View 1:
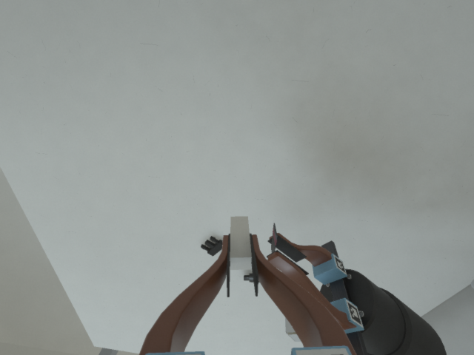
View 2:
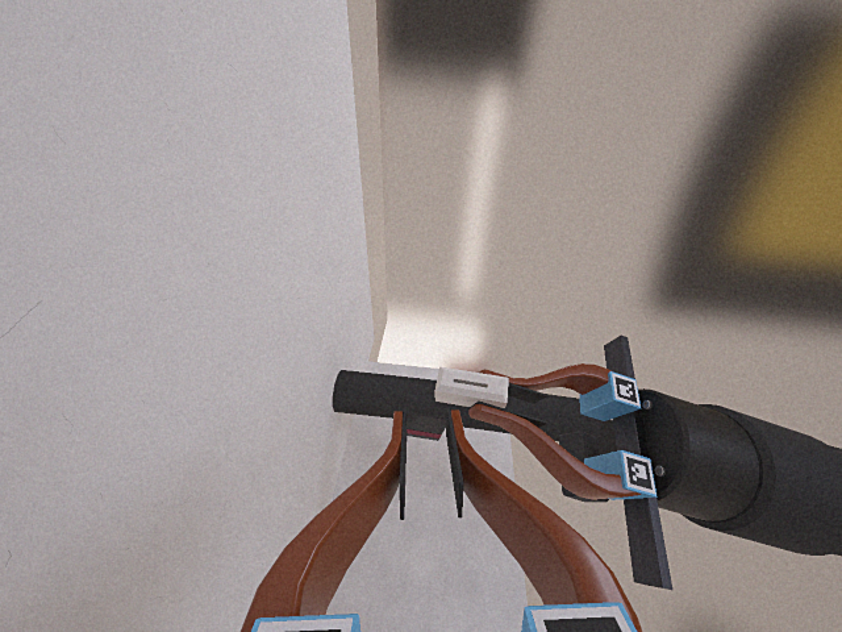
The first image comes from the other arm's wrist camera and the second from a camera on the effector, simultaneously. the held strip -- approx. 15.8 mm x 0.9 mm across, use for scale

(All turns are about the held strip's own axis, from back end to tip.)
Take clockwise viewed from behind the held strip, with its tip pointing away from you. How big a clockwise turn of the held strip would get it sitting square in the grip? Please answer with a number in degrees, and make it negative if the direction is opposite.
-9
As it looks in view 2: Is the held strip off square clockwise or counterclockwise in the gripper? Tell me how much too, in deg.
Clockwise, 9 degrees
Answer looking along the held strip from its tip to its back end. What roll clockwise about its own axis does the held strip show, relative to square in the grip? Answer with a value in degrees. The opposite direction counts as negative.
-9
